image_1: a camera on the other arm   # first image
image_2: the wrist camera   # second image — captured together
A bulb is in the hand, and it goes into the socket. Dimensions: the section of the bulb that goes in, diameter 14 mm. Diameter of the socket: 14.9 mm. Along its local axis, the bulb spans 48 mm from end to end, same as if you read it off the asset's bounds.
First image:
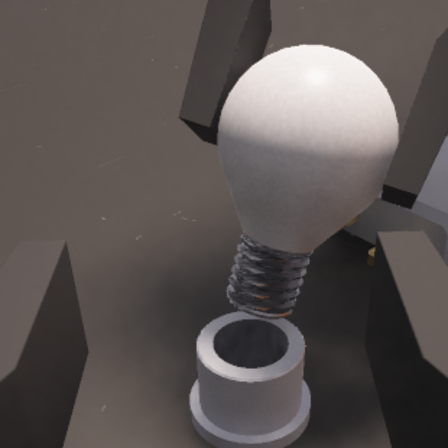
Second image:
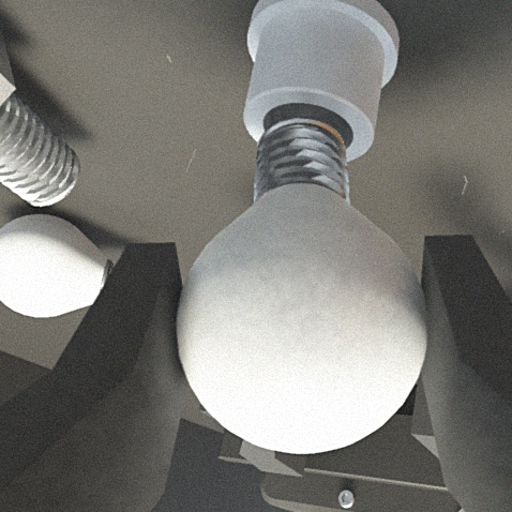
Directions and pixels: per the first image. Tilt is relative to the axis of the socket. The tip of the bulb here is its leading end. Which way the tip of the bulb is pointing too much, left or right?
It points too much to the left.
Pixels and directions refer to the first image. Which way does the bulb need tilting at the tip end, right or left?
Right
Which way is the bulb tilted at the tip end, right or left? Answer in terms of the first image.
Left
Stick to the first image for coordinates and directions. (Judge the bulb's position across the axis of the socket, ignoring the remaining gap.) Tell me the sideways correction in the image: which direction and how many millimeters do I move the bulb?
Left, 1.5 mm
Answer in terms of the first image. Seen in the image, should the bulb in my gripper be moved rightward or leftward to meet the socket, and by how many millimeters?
Leftward, 1.5 mm
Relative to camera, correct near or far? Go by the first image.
Near
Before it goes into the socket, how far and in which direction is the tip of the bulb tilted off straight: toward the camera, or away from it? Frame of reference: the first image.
12° toward the camera
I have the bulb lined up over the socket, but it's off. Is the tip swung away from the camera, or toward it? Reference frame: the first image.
Toward the camera.
